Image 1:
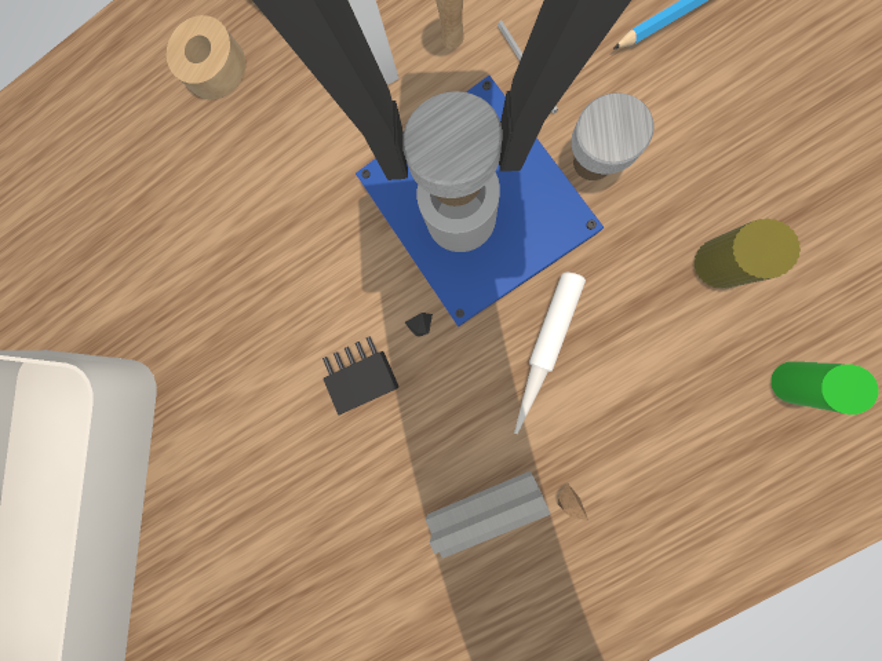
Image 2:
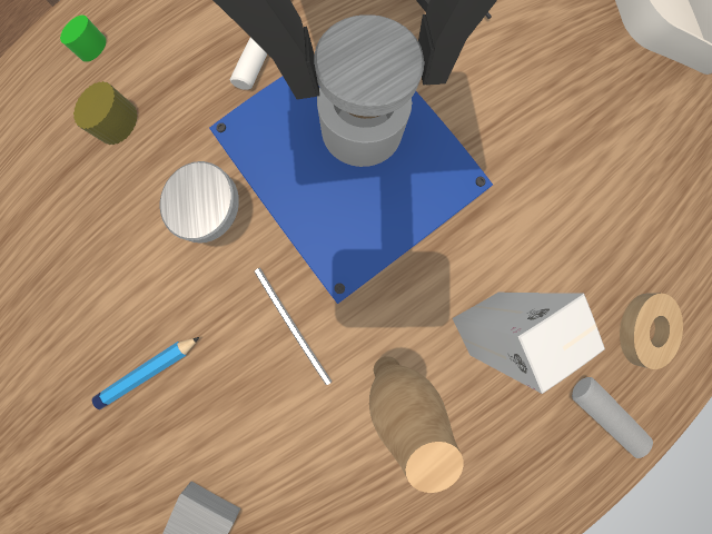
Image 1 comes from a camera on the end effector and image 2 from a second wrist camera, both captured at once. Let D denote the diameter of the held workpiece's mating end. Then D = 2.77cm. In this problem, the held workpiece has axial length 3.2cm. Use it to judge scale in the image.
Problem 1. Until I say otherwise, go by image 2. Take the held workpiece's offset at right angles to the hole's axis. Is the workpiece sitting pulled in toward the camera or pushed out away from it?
Pulled in toward the camera, 0.9 mm.
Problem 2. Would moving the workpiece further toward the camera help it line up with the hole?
No
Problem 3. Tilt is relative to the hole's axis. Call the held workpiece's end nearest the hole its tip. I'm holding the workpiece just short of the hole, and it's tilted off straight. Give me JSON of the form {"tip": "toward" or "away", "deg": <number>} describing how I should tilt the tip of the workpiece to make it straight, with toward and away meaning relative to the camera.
{"tip": "toward", "deg": 4}
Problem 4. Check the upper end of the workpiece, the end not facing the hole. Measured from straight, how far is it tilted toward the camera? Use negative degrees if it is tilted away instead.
4°
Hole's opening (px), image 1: [457, 191]
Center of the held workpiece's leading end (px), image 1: [456, 182]
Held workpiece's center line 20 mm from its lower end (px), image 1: [453, 155]
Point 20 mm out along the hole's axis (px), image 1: [454, 170]
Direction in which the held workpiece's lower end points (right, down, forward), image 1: [0.11, 0.10, 0.99]
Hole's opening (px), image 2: [364, 99]
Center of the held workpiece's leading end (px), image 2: [365, 92]
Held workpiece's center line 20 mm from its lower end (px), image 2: [368, 70]
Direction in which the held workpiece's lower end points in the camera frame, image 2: [-0.02, -0.01, 1.00]
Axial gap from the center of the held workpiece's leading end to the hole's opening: 8.0 mm
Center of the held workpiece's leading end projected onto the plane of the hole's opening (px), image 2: [365, 101]
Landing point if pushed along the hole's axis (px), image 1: [457, 189]
